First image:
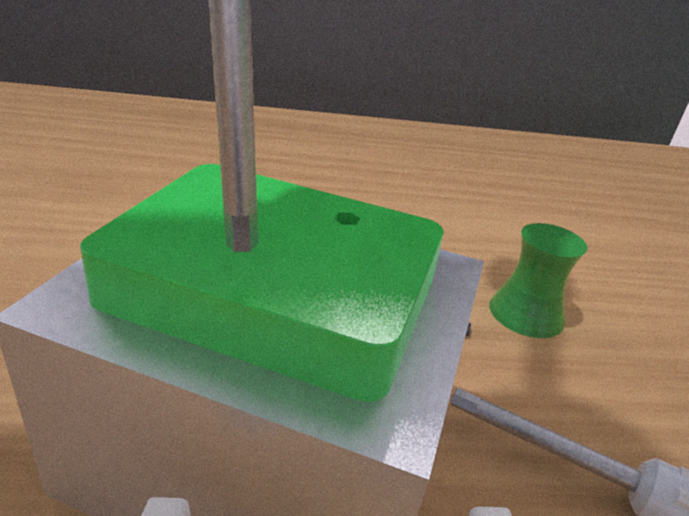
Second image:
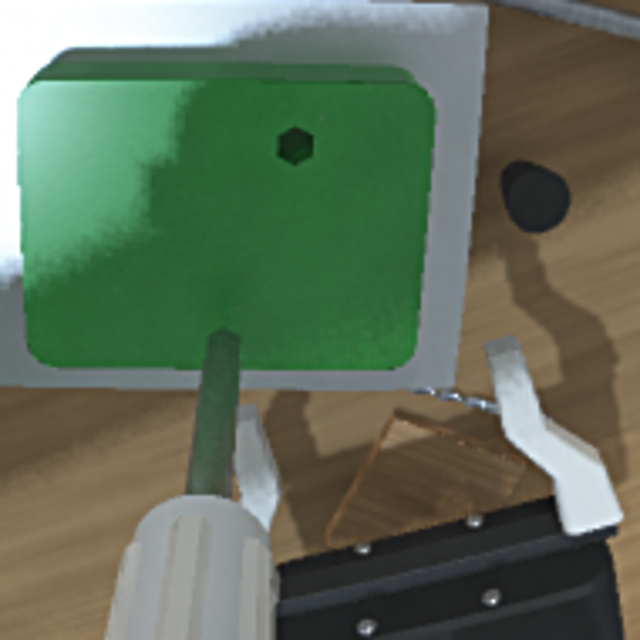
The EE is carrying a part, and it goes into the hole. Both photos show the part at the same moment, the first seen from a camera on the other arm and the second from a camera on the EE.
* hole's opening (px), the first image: [347, 218]
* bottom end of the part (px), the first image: [242, 245]
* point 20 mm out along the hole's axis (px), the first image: [355, 156]
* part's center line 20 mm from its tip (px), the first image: [238, 167]
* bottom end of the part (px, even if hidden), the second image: [224, 342]
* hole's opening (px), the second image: [295, 146]
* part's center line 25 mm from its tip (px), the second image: [217, 401]
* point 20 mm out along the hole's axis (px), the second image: [303, 174]
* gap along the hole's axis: 8 mm
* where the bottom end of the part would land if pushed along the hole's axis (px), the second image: [223, 326]
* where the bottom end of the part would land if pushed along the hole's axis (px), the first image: [241, 273]
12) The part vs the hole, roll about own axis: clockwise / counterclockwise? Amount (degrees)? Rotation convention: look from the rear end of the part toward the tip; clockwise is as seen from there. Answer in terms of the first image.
1.5 degrees clockwise
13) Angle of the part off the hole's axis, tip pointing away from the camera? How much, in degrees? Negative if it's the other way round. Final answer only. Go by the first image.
-0.9
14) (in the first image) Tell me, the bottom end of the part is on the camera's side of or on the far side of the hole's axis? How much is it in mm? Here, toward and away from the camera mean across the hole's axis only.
32 mm to the camera's side
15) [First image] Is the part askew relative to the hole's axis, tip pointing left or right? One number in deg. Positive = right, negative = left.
3.3
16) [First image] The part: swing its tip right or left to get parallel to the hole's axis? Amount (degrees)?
3.3 degrees left
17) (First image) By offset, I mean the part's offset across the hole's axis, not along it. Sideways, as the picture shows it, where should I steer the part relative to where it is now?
Further right
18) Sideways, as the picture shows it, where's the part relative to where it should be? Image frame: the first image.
Too far left
